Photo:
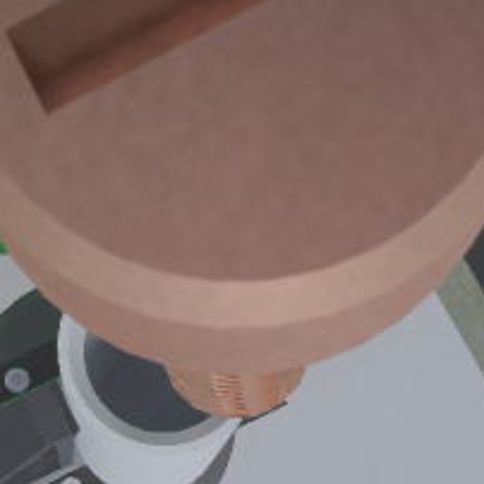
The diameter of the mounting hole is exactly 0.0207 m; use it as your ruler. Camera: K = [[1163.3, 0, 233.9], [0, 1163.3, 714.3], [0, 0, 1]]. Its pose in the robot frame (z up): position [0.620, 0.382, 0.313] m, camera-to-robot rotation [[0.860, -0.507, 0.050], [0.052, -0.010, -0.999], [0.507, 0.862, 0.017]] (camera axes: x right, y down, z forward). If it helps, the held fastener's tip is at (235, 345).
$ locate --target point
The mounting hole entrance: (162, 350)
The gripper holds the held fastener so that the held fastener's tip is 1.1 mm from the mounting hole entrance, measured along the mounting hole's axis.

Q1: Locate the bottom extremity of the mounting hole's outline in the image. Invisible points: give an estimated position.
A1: (162, 430)
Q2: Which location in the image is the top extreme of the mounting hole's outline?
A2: (162, 270)
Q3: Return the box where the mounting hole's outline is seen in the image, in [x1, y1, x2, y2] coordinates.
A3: [83, 270, 240, 430]
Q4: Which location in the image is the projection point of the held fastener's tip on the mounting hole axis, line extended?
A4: (162, 348)
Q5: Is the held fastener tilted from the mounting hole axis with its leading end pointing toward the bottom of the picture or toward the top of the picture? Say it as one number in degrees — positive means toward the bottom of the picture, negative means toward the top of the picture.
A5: 0
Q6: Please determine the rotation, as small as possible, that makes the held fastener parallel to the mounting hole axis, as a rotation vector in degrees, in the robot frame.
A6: [3, 1, -5]
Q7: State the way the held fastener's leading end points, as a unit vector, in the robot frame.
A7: [0.09, -0.99, -0.06]
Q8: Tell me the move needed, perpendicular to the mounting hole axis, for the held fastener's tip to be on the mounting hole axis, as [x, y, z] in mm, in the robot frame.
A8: [-8.6, 0.5, -4.1]
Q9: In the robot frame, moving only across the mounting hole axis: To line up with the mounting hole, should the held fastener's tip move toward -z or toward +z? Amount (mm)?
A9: -z, 4 mm
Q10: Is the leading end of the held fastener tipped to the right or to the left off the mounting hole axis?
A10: right
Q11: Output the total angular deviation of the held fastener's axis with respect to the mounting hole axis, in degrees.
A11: 6°
